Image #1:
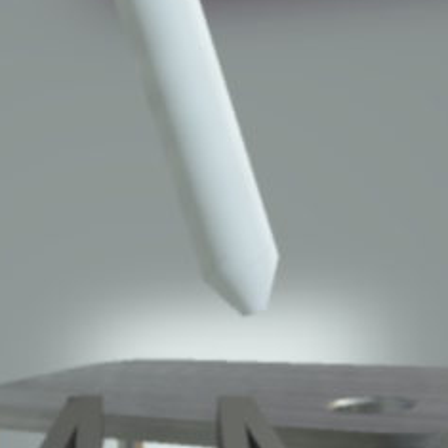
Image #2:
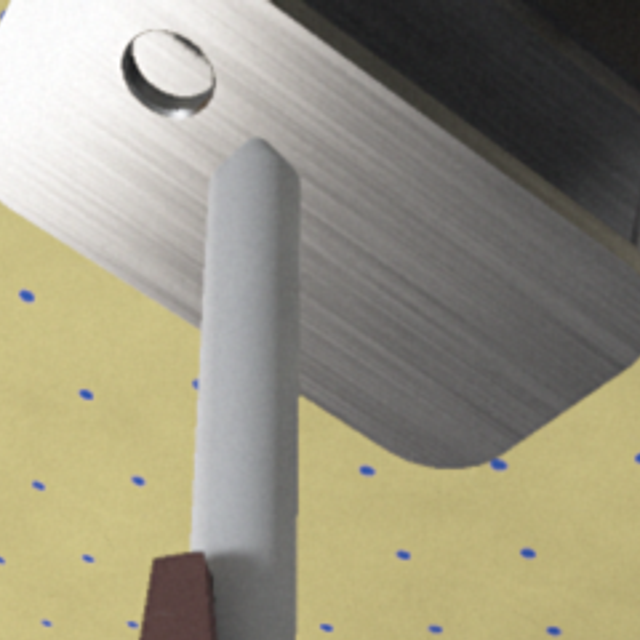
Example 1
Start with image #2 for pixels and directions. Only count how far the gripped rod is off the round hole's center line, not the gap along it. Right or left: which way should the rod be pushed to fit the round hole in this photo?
It should be pushed to the left.
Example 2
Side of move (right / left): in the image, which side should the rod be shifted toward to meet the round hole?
Left
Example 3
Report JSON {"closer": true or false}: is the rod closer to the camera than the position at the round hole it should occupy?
{"closer": true}
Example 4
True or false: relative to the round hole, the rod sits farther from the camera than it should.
False
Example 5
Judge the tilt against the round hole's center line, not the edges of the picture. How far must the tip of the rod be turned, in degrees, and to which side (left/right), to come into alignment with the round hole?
16 degrees, right
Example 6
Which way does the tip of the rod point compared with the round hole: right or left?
Left
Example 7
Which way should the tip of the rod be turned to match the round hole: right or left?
Right
